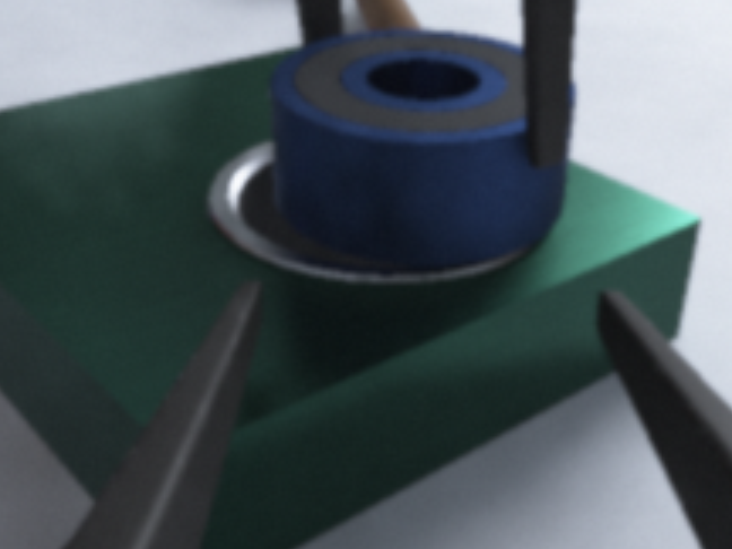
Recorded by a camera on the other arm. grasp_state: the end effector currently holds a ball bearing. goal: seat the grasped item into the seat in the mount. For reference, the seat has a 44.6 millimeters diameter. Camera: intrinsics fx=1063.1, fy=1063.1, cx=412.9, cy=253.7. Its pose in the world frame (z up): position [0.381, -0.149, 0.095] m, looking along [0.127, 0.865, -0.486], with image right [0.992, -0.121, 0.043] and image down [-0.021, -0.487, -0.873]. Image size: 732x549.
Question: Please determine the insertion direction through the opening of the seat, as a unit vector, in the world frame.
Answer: [0.00, 0.00, -1.00]

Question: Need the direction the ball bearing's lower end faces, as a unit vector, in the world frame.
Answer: [0.02, 0.03, -1.00]

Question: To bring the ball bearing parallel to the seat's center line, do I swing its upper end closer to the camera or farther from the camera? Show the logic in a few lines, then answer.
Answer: Lower end at (419, 190)
10 mm back along its center line: (421, 130)
If it were straight, that would be at (422, 129)
The difference has a component of 0.8 px closer to the camera
At about 2.6 px/mm, that's 0.8 / 2.6 = 0.3 mm
Its upper end leans asin(0.3 / 10) = 2° that way, so its lower end points farther from the camera
Answer: Farther

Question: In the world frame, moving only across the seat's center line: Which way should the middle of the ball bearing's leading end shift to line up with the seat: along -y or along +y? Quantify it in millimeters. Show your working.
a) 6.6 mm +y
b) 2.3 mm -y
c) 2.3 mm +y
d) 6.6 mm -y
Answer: Move right ≈ -5.6 mm, along [0.99, -0.13, 0.00]
Move farther from the camera ≈ 1.6 mm, along [0.13, 0.99, 0.00]
y: -5.6 × -0.13 + 1.6 × 0.99 = 2.3 mm
Answer: c

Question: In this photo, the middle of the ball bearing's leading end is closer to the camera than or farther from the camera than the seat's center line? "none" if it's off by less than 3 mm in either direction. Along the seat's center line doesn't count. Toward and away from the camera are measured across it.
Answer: none

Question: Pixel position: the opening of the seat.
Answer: (382, 191)

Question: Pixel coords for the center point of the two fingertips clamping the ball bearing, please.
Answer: (426, 139)

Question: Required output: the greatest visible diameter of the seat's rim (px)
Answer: 291

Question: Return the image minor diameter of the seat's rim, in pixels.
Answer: 127

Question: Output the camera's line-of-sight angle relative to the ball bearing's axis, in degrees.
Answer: 63

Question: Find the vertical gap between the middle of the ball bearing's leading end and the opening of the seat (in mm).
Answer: 1.1

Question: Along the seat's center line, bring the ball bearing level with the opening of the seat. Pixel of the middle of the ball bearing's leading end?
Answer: (419, 197)
